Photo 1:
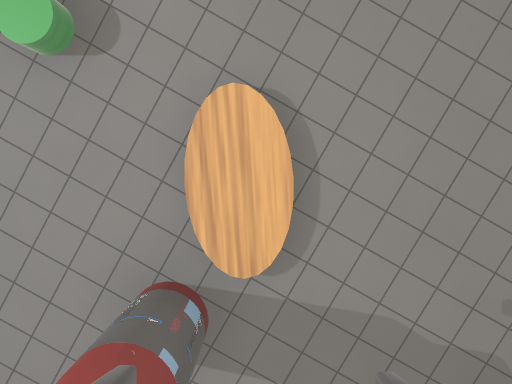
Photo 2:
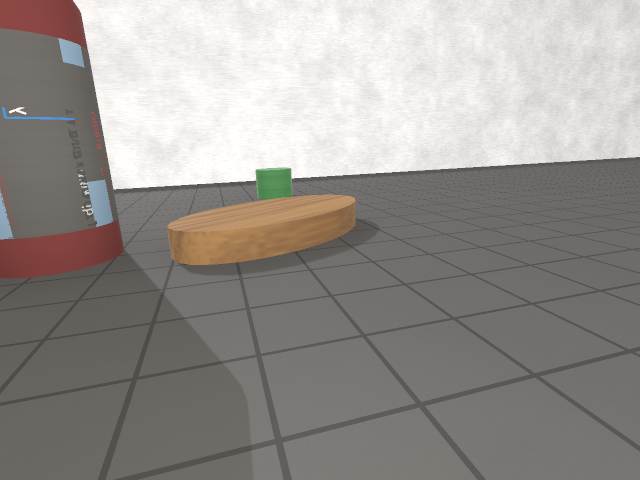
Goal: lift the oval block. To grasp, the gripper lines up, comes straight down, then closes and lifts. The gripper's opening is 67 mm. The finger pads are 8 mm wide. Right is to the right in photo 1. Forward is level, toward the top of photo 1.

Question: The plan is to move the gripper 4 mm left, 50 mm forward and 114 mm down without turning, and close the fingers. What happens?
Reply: The fingers miss it, and close on air.

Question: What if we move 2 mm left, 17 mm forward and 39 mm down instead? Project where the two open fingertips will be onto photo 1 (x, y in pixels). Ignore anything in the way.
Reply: (163, 278) and (343, 282)

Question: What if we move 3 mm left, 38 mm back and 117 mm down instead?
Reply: (196, 333) and (314, 336)

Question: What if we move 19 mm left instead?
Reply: (69, 376) and (306, 382)

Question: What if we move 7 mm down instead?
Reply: (144, 363) and (368, 369)

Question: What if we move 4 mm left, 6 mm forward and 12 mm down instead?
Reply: (135, 338) and (351, 343)
